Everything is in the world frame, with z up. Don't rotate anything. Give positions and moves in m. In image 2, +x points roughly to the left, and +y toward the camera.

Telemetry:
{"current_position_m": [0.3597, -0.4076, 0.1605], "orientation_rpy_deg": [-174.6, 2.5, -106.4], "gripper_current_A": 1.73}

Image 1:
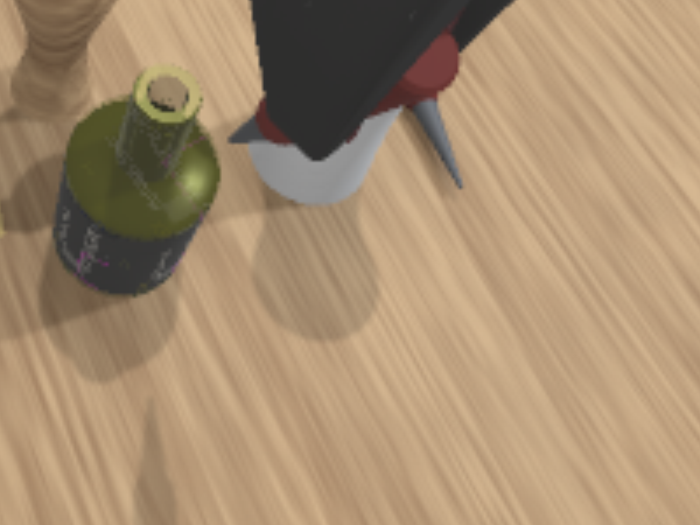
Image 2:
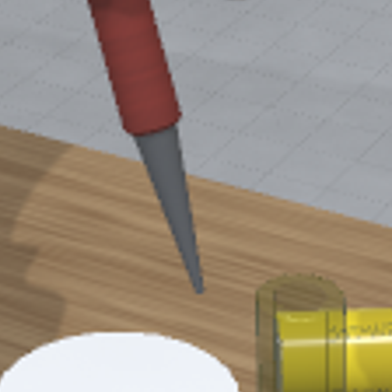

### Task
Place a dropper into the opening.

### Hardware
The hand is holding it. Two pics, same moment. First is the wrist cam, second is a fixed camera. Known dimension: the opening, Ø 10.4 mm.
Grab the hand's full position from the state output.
[0.3597, -0.4076, 0.1605]

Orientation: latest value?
[-174.6, 2.5, -106.4]

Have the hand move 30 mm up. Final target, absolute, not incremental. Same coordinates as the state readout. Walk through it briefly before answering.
Now at [0.3597, -0.4076, 0.1605]
Move by [0.0000, 0.0000, 0.0300]
x: 0.3597 + 0.0000 = 0.3597
y: -0.4076 + 0.0000 = -0.4076
z: 0.1605 + 0.0300 = 0.1905
Answer: [0.3597, -0.4076, 0.1905]
